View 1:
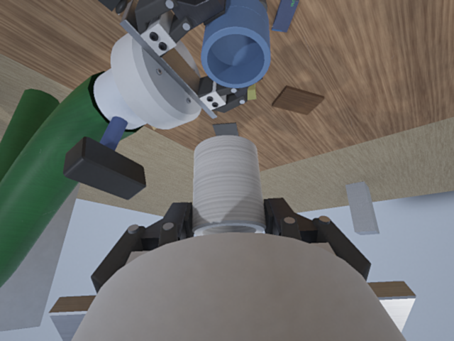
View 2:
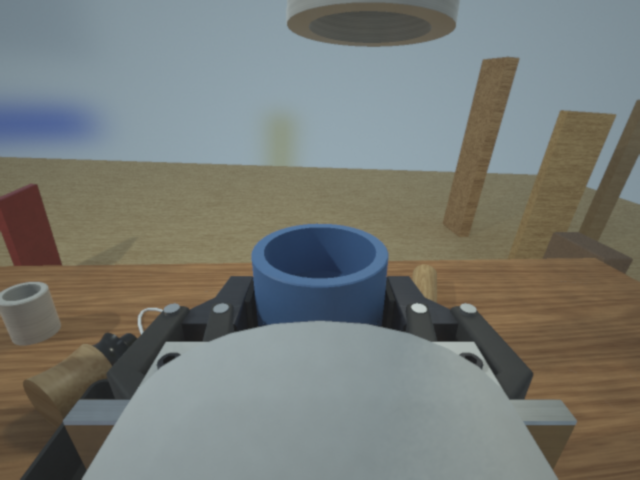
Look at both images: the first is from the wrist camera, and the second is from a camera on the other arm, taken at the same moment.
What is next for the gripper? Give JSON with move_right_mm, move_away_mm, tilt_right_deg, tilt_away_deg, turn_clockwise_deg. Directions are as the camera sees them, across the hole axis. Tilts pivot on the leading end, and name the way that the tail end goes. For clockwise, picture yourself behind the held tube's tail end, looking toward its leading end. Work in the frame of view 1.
{"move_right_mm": 3.1, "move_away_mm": -15.4, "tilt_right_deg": -5, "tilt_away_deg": 1, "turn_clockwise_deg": 0}
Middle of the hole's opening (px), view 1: [235, 61]
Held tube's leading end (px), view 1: [225, 153]
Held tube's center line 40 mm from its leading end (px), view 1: [228, 218]
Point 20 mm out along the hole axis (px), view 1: [234, 83]
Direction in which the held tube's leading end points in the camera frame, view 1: [-0.04, -0.89, 0.46]
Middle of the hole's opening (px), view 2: [320, 248]
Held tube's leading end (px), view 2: [368, 29]
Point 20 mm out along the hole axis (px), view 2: [320, 192]
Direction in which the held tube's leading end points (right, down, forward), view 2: [-0.04, 0.94, 0.35]
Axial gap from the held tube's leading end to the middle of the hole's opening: 62.5 mm
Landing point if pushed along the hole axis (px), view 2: [356, 264]
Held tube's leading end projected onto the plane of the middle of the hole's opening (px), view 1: [230, 80]
